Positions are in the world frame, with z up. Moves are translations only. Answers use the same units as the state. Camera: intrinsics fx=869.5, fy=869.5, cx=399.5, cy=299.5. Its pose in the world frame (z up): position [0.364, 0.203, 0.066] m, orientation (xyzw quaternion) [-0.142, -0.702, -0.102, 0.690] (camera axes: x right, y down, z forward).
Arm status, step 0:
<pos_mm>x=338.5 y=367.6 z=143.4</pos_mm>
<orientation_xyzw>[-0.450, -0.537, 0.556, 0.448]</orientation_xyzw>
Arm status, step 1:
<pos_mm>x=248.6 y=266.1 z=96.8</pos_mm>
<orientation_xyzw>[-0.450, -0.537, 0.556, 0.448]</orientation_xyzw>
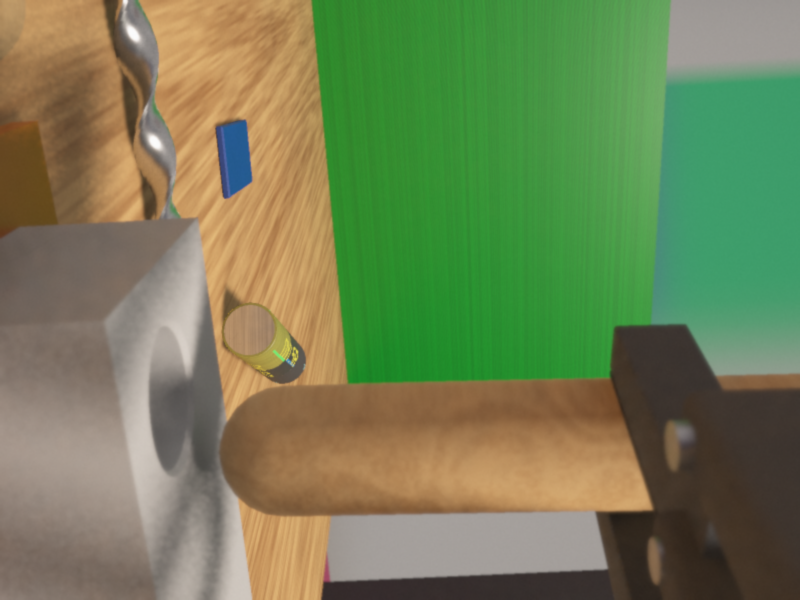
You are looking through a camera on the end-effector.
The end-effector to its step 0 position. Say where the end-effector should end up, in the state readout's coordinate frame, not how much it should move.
x=338.5 y=367.6 z=143.4
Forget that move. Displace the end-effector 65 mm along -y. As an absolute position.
x=248.6 y=201.1 z=96.8
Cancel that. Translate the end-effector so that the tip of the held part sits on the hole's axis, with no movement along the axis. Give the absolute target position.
x=256.7 y=253.1 z=96.8
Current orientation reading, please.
[-0.450, -0.537, 0.556, 0.448]
